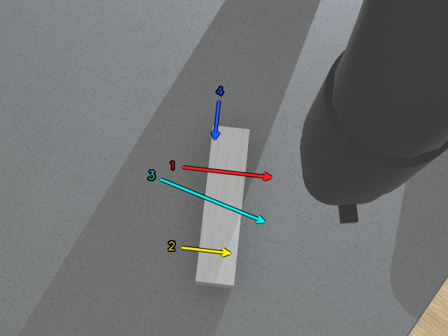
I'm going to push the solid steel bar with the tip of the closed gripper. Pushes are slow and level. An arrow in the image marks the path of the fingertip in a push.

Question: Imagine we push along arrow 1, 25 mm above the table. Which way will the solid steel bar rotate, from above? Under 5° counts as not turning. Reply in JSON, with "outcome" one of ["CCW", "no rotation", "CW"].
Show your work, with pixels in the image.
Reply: The push goes from (183, 167) to (270, 177).
In the image, it goes mostly right.
The center of mass is at (222, 206).
The push's line passes above the center of mass.
Pushing right, above the center of mass, turns it clockwise.
Answer: {"outcome": "CW"}
